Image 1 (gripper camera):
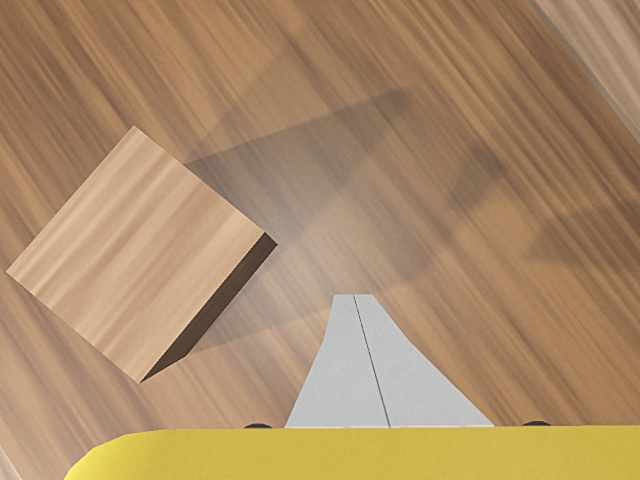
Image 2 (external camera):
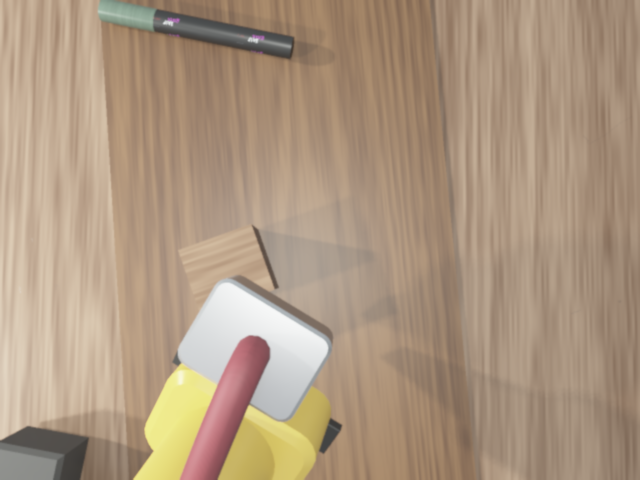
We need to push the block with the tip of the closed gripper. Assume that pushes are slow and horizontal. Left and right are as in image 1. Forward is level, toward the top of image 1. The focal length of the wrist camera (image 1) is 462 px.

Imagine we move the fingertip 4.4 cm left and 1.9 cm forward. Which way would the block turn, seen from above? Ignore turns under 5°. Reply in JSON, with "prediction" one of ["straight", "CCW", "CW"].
{"prediction": "CCW"}

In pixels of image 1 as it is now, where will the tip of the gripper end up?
(189, 243)

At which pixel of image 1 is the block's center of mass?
(163, 255)

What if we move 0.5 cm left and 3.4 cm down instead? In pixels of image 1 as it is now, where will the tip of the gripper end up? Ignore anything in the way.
(330, 307)
